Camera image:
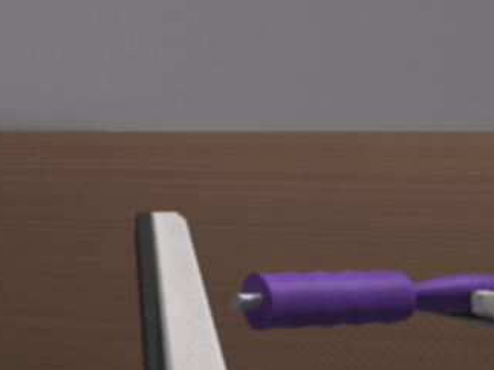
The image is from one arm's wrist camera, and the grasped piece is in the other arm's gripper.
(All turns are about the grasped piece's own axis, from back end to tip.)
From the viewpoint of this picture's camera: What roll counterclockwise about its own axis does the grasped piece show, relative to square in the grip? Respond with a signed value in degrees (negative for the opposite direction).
22
